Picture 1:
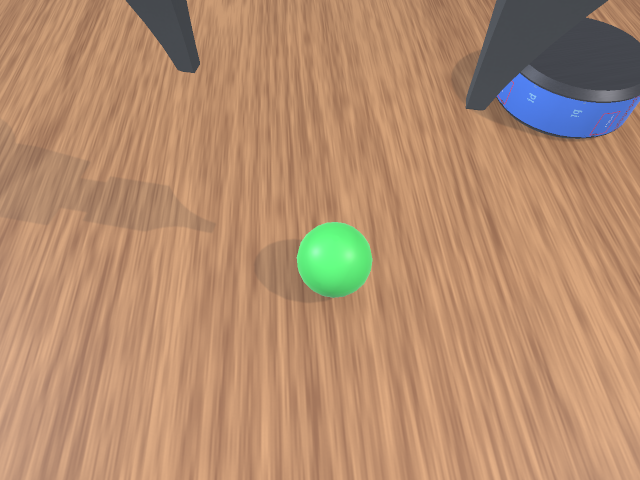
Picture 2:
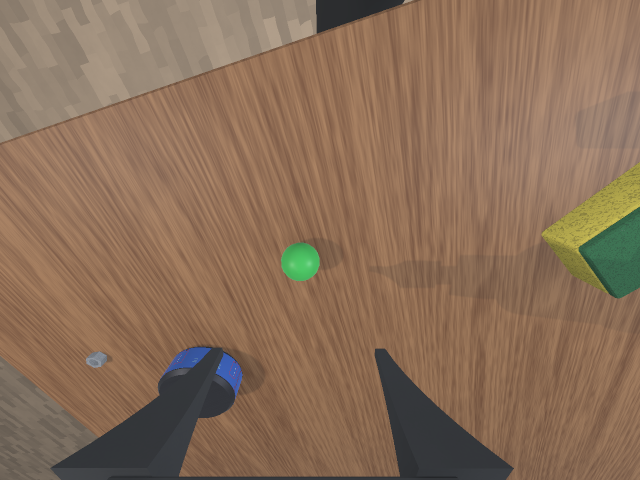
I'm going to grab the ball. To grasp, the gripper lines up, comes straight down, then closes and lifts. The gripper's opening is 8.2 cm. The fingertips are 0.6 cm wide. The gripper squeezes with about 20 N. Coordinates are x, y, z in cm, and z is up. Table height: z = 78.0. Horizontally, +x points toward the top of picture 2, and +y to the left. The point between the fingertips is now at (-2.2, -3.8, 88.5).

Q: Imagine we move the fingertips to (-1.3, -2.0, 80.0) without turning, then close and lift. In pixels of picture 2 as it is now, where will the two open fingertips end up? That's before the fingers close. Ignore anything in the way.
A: (239, 259) and (332, 260)

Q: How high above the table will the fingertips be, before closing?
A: 2.0 cm

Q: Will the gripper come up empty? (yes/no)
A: no
